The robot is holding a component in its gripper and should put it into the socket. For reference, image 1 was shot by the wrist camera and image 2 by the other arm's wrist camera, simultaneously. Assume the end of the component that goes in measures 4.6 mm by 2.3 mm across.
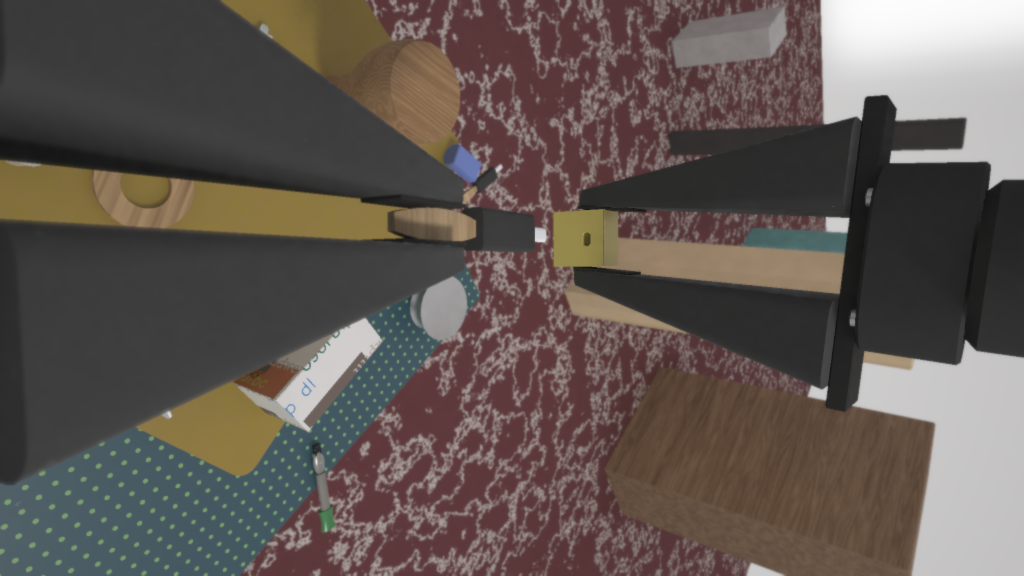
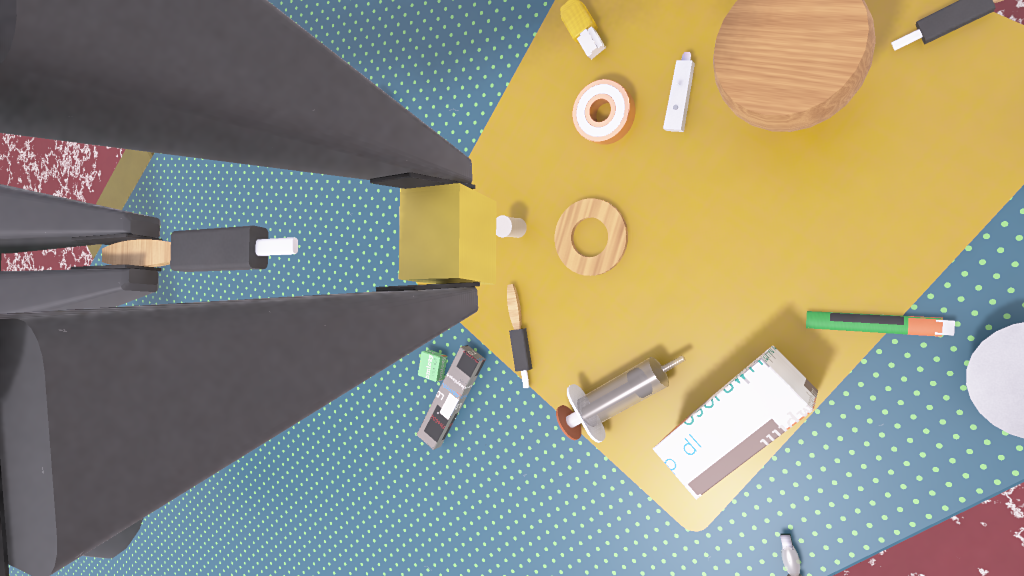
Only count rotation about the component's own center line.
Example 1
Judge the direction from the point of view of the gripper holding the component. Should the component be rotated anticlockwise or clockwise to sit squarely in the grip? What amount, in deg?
0°
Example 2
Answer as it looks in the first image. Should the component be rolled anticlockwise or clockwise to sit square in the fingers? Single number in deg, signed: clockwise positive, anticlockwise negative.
0
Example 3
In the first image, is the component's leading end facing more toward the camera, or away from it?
away
